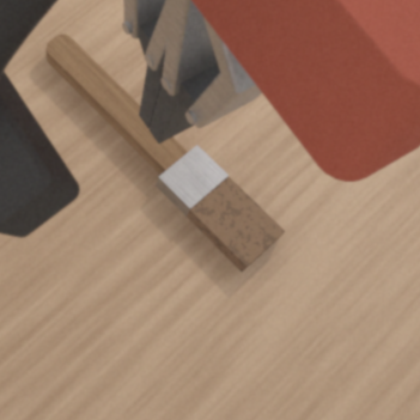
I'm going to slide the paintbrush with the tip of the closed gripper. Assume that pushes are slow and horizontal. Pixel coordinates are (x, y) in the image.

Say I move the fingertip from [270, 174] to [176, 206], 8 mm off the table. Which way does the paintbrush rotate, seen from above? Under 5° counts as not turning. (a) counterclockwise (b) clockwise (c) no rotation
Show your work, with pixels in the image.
In the image, it goes mostly left.
The center of mass is at [166, 155].
The push's line passes below the center of mass.
Pushing left, below the center of mass, turns it clockwise.
Answer: b
